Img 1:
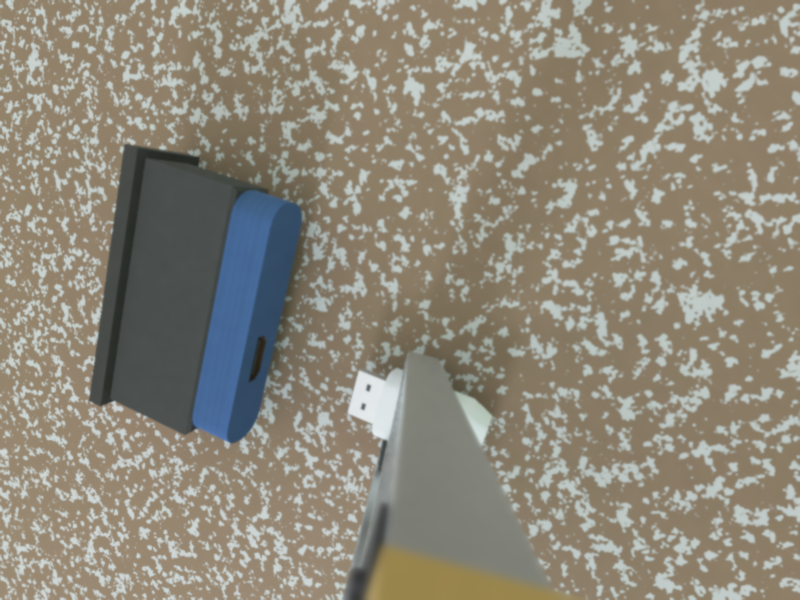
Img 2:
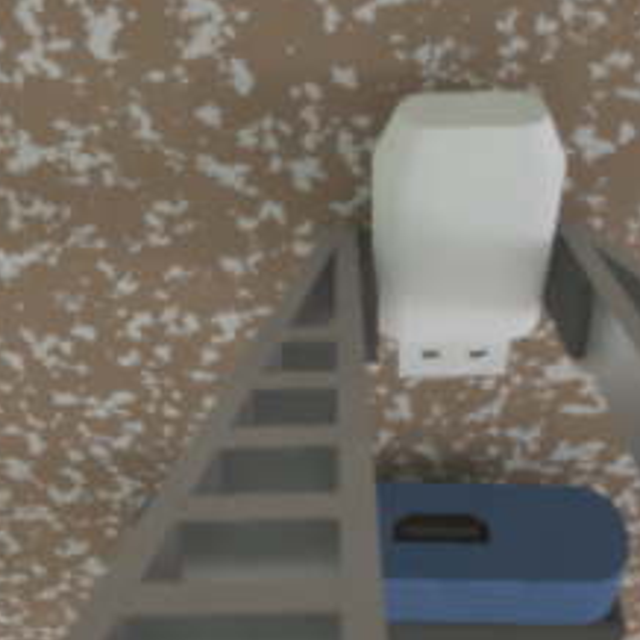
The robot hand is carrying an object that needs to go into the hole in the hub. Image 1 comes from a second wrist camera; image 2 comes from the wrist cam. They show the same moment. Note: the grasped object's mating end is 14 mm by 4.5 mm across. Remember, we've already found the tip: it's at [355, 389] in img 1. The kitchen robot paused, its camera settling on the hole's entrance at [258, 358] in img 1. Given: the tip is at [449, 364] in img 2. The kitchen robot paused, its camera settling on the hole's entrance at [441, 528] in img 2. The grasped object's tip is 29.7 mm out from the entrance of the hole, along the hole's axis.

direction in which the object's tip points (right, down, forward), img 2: [0.03, 0.76, 0.64]
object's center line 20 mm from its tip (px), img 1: [418, 415]
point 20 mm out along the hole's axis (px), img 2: [447, 447]
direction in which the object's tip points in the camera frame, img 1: [-0.91, -0.33, 0.24]
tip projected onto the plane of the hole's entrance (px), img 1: [270, 353]
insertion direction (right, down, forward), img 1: [-0.91, -0.32, 0.26]
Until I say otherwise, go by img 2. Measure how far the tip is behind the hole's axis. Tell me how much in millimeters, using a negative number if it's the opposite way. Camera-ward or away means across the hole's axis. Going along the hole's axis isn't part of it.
6.4
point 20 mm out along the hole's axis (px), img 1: [316, 382]
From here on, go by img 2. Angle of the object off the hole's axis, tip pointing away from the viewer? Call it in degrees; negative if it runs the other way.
-1
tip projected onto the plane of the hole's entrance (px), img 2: [439, 490]
